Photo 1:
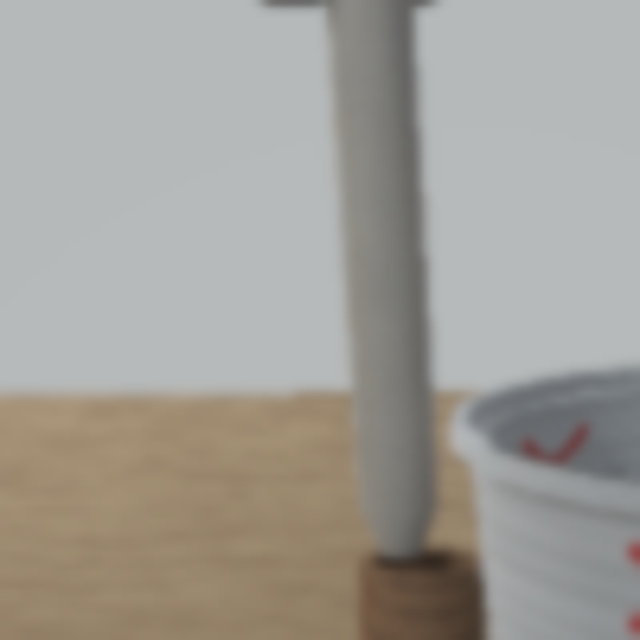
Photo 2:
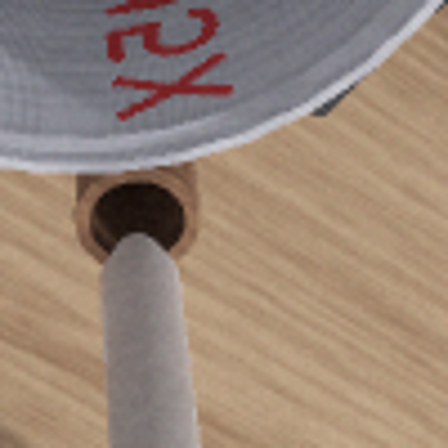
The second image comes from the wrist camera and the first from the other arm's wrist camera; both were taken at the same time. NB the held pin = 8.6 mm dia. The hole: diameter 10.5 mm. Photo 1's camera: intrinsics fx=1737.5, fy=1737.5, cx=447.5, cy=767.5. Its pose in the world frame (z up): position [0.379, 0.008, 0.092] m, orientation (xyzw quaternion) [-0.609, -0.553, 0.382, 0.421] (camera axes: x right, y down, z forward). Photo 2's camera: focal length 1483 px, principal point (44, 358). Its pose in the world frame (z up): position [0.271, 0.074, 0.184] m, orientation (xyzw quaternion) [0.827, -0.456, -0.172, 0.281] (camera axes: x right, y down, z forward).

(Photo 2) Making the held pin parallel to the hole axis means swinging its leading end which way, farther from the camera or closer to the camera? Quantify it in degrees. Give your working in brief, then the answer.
If it were straight, the held pin would be seen about 34° from end-on
It's seen about 36° from end-on
Its rear end leans 36 - 34 = 2° farther from the camera, so its leading end points closer to the camera
So: 2° farther
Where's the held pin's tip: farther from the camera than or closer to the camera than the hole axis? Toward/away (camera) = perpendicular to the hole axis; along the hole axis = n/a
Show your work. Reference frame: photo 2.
Photo 2: leading end at (136, 250), hole at (137, 222)
Photo 1: leading end at (402, 552), hole at (421, 561)
Let g be the gap along the axis, d the offset away from photo 2's camera, and s the offset to the right in photo 2
s ≈ -0.2 mm
In photo 2 it looks 3.1 mm out along the axis: 0.55 g + 0.84 d = 3.1
In photo 1 it looks 0.9 mm out along the axis: 0.97 g + 0.18 d - 0.15 s = 0.9
Solving: g = 0.2 mm, d = 3.5 mm
So: farther
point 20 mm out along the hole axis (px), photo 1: (420, 369)
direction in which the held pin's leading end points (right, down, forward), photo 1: [0.05, 0.94, 0.35]
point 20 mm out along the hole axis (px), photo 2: (141, 333)
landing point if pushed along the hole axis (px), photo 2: (136, 248)
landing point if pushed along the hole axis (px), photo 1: (402, 555)
